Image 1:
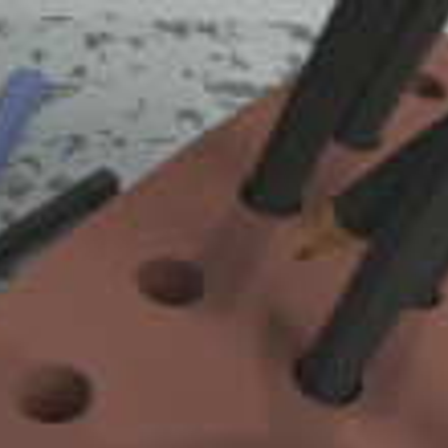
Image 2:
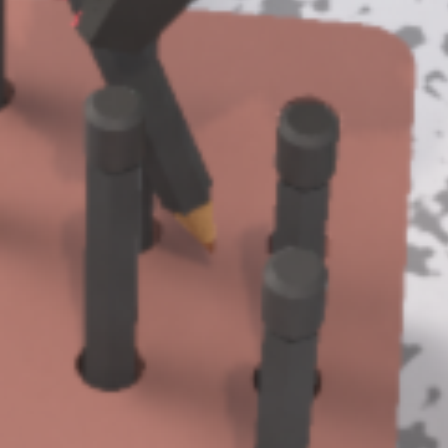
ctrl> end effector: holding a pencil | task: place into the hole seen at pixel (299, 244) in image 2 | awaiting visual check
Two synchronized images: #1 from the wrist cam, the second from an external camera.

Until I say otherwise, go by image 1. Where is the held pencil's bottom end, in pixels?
[297, 259]
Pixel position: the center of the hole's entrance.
[171, 280]
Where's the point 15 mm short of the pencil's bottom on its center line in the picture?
[379, 197]
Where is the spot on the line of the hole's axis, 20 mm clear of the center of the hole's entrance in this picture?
[219, 156]
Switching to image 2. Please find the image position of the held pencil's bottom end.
[212, 250]
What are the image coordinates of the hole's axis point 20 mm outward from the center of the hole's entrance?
[307, 142]
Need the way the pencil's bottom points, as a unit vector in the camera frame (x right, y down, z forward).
[0.28, 0.70, 0.65]
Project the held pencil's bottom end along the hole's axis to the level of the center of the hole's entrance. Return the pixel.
[210, 282]
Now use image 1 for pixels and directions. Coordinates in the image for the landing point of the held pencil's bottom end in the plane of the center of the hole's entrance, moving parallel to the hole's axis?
[280, 293]
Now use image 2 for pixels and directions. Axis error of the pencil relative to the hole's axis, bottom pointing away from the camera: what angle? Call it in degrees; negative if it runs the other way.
0
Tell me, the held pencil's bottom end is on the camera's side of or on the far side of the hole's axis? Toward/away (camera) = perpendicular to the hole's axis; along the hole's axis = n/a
Camera's side
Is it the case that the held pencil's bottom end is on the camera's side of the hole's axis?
Yes
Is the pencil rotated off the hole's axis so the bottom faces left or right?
Right
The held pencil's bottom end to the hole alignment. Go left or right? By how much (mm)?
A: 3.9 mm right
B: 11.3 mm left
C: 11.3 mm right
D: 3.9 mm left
C
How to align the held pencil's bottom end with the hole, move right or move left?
Right
